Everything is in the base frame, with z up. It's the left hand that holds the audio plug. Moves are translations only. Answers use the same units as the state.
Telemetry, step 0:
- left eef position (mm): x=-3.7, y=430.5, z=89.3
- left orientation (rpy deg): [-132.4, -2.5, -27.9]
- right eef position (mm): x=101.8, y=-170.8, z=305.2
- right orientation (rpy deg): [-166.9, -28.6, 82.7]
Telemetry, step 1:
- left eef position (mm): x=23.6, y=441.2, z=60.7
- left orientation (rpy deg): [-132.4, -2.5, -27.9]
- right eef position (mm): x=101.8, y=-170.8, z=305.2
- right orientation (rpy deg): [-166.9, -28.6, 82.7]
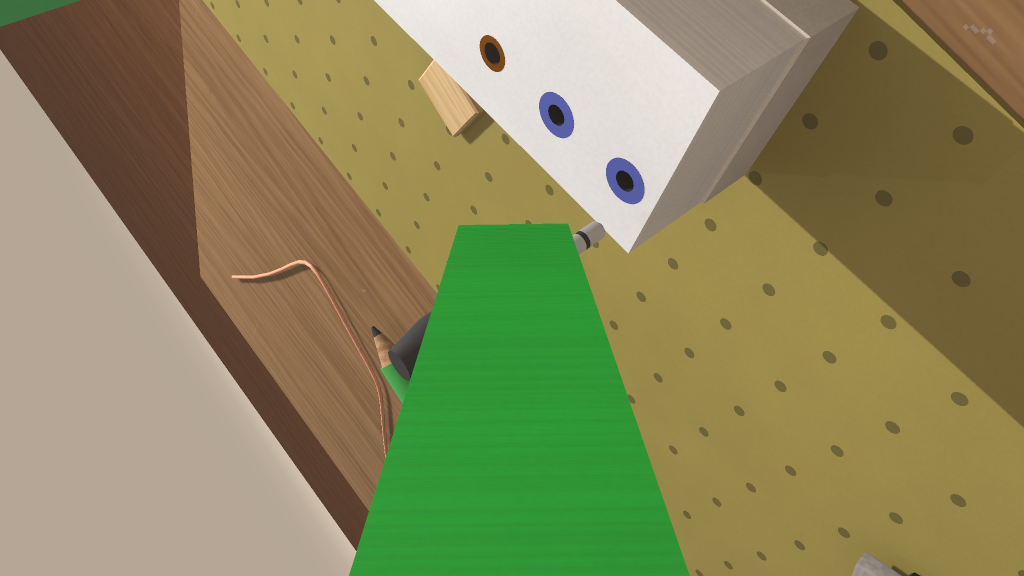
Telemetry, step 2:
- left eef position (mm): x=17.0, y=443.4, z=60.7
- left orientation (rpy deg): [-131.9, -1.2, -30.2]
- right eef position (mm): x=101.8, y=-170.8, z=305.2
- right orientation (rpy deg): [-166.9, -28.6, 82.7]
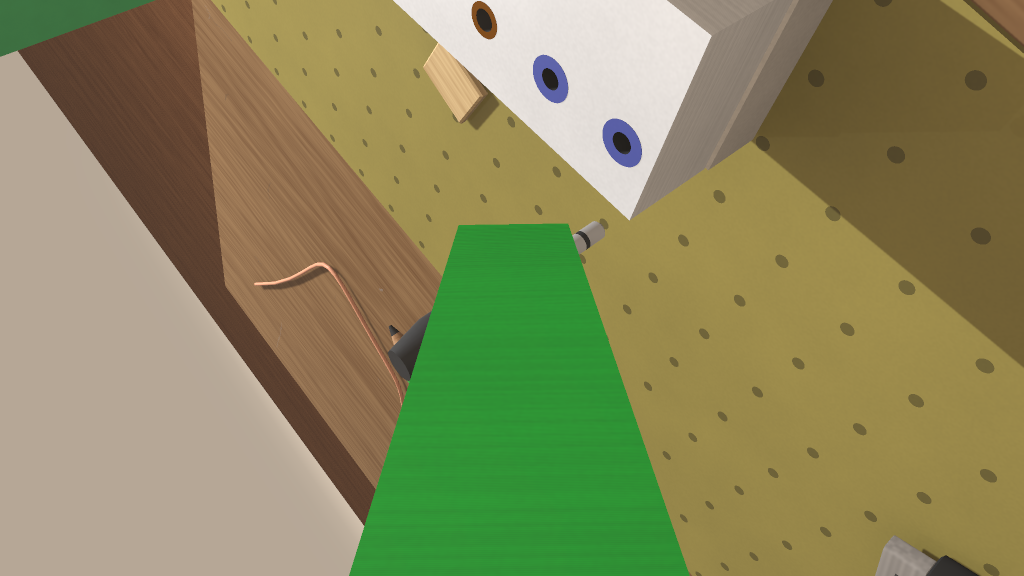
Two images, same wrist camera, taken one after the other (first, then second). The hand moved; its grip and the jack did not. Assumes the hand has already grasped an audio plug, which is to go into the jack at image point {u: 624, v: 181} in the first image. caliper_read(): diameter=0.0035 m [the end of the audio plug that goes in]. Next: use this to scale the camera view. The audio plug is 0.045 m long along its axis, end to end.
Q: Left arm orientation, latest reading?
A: [-131.9, -1.2, -30.2]
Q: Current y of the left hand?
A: 443.4 mm
